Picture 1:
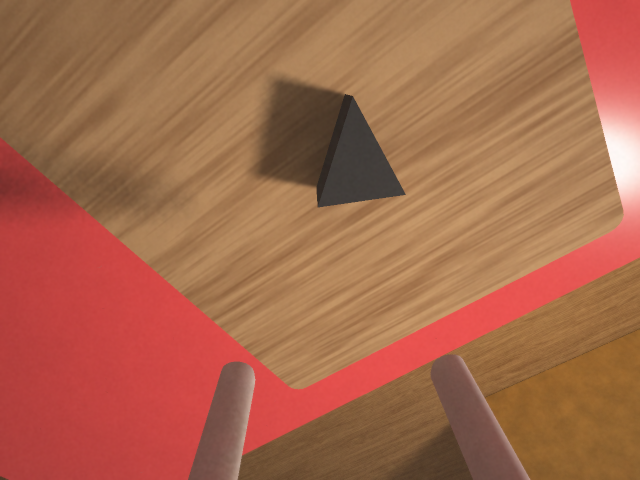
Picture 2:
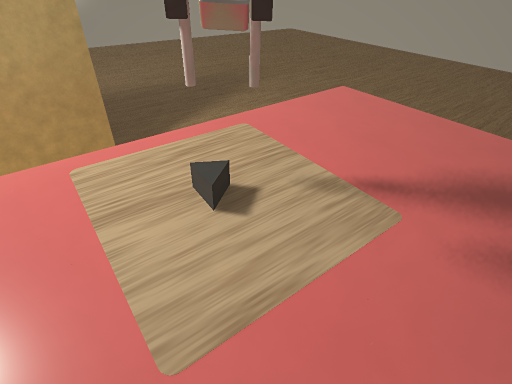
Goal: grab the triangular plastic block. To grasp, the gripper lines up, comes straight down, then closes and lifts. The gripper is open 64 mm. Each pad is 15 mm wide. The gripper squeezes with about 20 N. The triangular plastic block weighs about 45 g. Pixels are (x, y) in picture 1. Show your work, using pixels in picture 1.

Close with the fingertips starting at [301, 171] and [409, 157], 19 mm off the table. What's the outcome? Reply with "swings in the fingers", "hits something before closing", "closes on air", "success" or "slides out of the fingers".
Way in: clear.
The fingers overlap it by 19 mm from their tips.
Width at the pads: 37 mm
Once gripped, the pads press on it about 25° from head-on.
Weight: about 45 g
Center of mass: [354, 161], 2 mm horizontally from the middle of where it's gripped
The pads can hold that.
Answer: success
